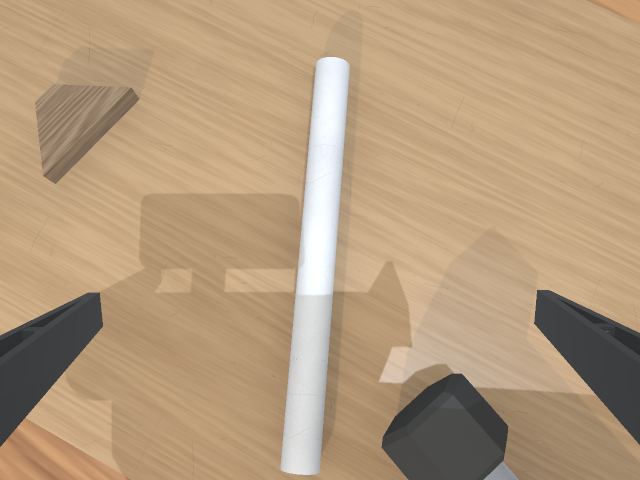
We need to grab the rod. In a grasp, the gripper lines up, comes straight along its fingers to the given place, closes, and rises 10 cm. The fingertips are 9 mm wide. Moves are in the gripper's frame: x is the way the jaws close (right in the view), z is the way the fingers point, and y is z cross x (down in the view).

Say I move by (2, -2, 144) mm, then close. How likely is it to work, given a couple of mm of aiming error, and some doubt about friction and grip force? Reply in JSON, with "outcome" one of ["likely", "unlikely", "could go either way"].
{"outcome": "could go either way"}

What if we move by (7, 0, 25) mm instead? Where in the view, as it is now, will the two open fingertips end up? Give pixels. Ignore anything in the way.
(158, 277) and (525, 275)
